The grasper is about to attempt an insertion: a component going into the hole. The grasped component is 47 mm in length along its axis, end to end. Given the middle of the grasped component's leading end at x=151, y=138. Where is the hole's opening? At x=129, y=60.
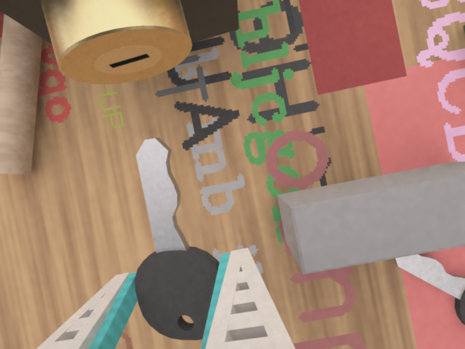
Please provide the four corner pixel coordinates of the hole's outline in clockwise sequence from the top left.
x=108, y=64, x=146, y=53, x=149, y=57, x=112, y=67
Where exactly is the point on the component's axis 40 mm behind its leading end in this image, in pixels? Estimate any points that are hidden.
x=185, y=308
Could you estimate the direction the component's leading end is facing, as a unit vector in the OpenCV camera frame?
[-0.16, -0.97, -0.17]
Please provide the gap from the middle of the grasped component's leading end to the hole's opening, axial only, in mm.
17 mm
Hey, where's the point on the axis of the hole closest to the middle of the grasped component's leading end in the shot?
x=150, y=138
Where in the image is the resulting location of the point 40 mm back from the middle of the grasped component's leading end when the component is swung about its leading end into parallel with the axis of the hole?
x=201, y=319
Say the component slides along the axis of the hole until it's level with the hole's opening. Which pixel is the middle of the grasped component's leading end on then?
x=130, y=62
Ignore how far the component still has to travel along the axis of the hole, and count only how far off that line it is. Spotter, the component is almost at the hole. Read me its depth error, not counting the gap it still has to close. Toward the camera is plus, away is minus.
-1 mm
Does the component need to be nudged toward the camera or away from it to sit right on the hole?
Toward it
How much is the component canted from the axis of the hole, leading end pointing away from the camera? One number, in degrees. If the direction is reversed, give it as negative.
-11
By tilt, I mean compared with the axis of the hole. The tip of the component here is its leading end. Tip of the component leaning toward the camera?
Yes
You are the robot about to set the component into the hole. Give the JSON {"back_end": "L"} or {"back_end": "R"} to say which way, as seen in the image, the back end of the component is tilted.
{"back_end": "L"}
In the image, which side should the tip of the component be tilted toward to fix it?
Left
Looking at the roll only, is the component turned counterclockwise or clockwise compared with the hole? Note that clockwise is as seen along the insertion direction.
counterclockwise
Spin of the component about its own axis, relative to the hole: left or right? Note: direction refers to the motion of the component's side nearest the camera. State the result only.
left
